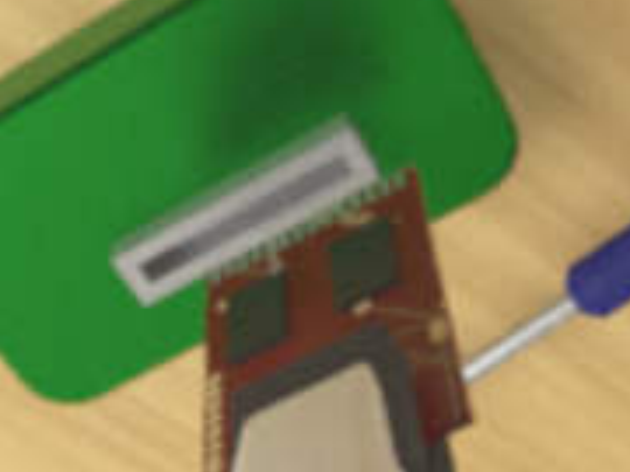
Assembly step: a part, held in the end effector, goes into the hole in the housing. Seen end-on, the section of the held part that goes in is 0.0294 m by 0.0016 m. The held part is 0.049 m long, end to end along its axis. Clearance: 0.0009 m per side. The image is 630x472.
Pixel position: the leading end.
[309, 222]

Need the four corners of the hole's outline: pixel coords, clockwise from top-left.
[136, 265], [341, 152], [354, 173], [150, 284]

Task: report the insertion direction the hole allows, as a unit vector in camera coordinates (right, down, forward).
[-0.02, -0.56, 0.83]

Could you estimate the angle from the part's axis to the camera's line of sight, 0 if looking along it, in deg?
31°

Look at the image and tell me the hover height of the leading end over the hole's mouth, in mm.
8 mm

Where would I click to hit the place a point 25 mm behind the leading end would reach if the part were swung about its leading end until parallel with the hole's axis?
[325, 331]

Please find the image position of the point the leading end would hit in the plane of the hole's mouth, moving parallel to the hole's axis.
[305, 191]

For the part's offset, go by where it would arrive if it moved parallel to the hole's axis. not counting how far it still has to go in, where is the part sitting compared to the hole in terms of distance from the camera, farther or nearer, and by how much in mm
nearer, 3 mm

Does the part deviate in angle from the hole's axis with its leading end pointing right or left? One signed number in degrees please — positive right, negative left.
1

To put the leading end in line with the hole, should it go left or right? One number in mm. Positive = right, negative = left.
-8

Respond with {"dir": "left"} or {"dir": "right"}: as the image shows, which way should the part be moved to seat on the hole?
{"dir": "left"}
